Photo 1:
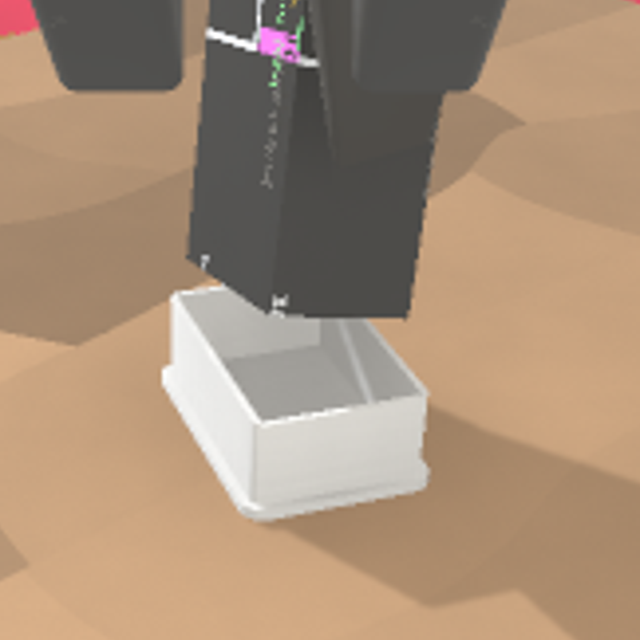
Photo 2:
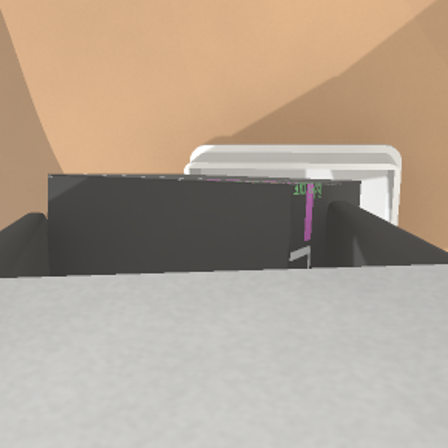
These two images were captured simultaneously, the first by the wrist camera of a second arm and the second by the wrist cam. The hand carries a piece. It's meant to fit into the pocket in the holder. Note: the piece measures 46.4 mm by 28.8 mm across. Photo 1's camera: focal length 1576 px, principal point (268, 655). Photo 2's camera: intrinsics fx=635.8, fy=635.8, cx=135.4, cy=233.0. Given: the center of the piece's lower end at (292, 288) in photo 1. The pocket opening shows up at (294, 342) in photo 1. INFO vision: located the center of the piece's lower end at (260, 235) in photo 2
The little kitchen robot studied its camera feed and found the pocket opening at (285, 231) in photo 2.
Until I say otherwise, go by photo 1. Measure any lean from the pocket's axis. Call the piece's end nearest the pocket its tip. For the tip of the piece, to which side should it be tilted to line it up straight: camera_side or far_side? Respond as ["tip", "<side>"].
["tip", "far_side"]
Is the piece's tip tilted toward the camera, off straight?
Yes.
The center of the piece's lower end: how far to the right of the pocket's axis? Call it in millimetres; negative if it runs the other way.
-1
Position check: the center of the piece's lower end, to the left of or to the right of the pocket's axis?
Left
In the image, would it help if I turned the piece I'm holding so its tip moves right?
Yes
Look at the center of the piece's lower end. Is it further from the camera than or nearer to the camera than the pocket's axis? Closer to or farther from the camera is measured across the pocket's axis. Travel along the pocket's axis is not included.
Further
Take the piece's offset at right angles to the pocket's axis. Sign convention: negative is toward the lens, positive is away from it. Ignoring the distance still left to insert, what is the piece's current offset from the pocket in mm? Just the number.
6
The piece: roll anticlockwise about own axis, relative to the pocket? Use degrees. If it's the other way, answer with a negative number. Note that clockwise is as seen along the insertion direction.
0
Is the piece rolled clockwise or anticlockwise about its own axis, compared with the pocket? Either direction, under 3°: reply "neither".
neither
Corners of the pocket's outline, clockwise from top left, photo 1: (176, 295), (323, 274), (422, 393), (261, 422)
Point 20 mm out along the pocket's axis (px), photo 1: (299, 251)
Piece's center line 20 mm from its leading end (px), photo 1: (304, 185)
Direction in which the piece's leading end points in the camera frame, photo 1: [-0.11, 0.90, 0.42]
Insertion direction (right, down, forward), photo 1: [-0.03, 0.75, 0.66]
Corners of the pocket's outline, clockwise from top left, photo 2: (189, 168), (394, 170), (385, 297), (191, 285)
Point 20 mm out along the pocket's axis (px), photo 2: (280, 254)
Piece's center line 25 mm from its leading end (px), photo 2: (222, 245)
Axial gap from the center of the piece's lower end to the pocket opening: 9 mm
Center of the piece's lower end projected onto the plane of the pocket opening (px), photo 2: (263, 226)
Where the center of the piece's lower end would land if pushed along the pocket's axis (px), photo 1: (290, 328)
